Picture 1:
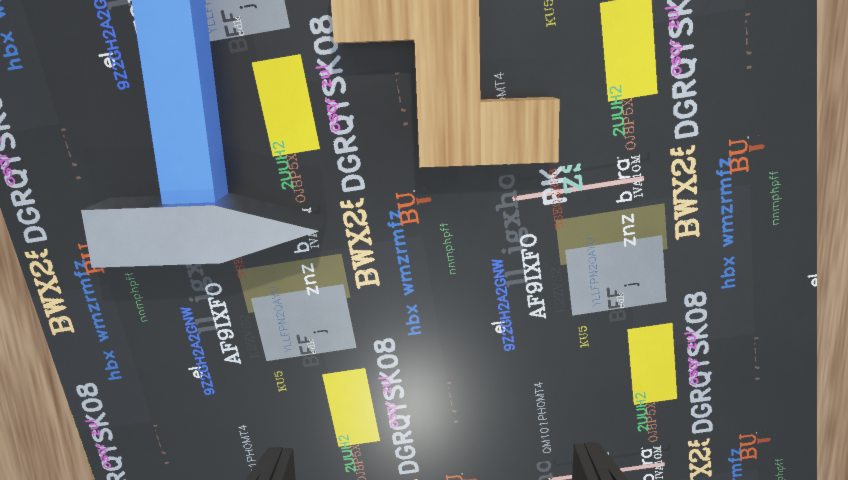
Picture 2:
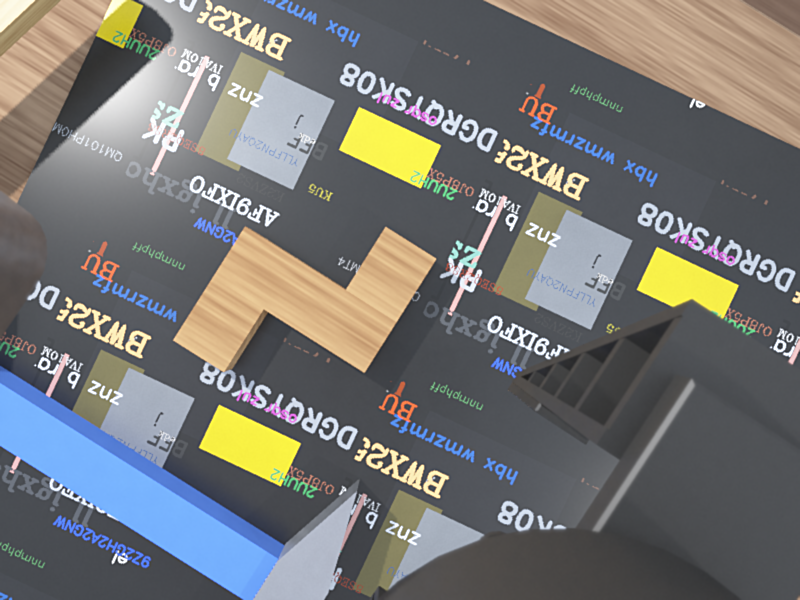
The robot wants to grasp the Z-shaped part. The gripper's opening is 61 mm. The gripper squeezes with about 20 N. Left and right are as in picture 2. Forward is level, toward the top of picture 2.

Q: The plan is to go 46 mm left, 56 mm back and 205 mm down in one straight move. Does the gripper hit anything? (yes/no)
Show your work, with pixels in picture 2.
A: Path of the gripper's tip: (463, 500) to (344, 510)
Height above the table: 199 mm to -6 mm
After 183 mm, a finger hits the hammer at (306, 560).
Answer: yes
